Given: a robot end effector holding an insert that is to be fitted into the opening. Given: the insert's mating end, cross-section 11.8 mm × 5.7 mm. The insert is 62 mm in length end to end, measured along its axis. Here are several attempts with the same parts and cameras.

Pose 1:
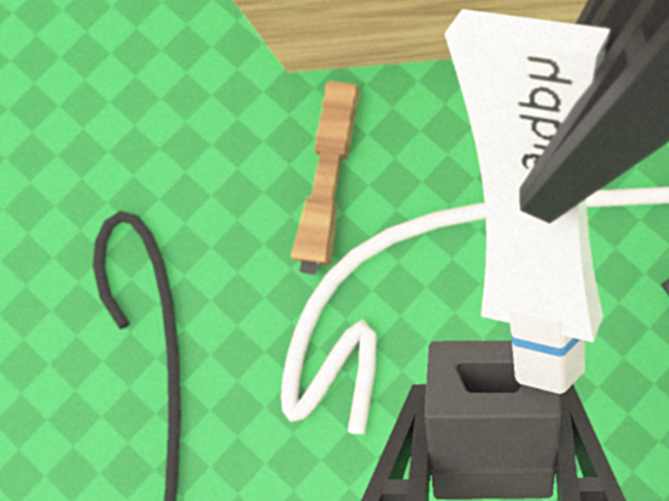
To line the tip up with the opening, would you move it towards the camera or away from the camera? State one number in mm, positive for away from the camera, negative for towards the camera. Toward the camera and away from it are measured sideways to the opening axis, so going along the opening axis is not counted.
1
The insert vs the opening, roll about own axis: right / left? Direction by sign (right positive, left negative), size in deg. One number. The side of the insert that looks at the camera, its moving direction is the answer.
-20.8
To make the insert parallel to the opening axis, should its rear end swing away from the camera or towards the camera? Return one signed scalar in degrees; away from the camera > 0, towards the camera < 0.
-0.4
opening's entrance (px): (492, 376)
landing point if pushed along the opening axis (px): (544, 382)
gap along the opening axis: 2 mm

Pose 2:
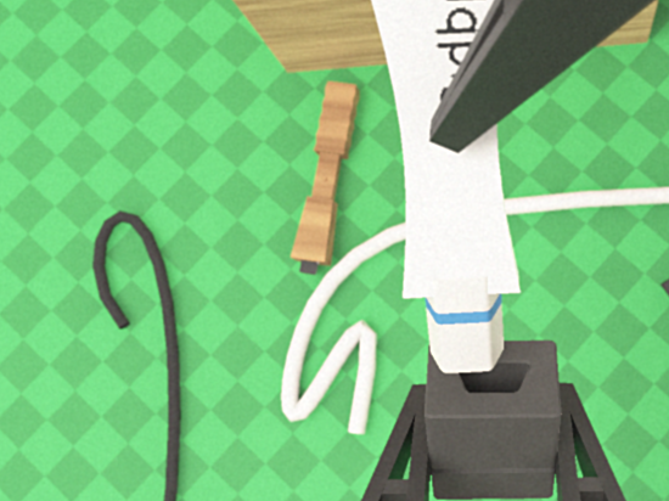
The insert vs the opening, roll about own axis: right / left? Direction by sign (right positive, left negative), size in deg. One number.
1.3
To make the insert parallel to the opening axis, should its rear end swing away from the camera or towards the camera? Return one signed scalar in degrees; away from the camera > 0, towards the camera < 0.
-13.7
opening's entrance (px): (492, 376)
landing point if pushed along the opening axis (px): (468, 376)
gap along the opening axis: 4 mm

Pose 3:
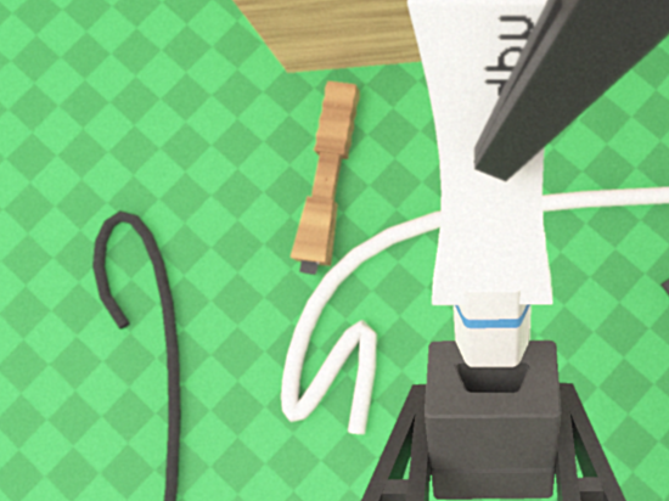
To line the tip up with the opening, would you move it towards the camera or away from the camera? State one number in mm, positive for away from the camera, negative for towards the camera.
0
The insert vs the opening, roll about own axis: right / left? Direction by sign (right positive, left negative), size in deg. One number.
0.0
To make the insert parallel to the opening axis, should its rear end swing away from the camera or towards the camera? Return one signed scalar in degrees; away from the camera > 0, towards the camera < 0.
0.0
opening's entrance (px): (492, 376)
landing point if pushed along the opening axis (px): (492, 376)
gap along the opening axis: 6 mm

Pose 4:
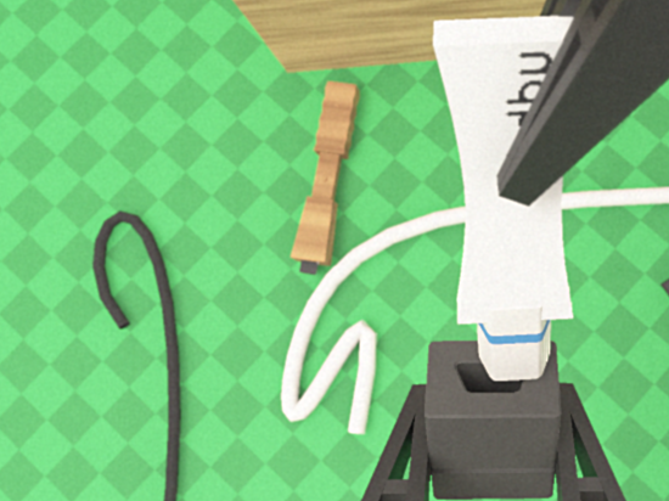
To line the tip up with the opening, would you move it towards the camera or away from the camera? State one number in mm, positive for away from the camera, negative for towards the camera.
-2
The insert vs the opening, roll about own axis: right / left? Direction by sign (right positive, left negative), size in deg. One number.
2.1
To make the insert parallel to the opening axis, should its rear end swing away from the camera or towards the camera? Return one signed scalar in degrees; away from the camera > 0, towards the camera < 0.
-0.3
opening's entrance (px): (492, 376)
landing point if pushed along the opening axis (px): (515, 367)
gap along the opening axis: 0 mm

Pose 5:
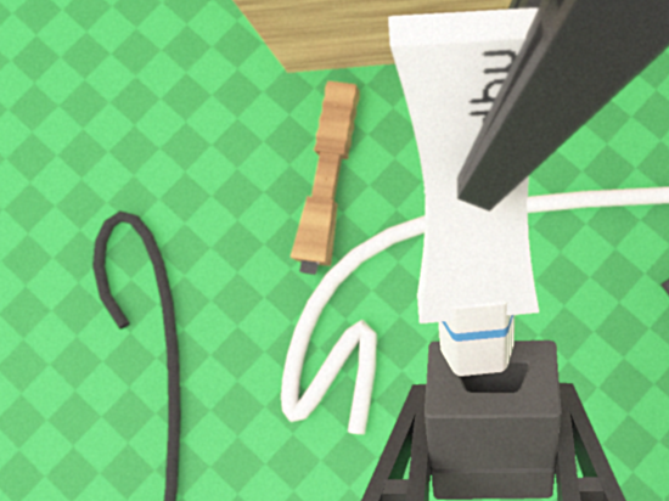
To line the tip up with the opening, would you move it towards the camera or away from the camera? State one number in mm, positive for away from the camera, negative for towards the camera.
0
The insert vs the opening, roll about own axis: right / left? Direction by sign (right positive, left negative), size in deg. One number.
6.4
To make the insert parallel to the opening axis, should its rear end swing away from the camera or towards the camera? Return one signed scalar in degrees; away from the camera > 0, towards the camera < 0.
3.6
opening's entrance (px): (492, 376)
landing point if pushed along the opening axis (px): (479, 375)
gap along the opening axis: 4 mm
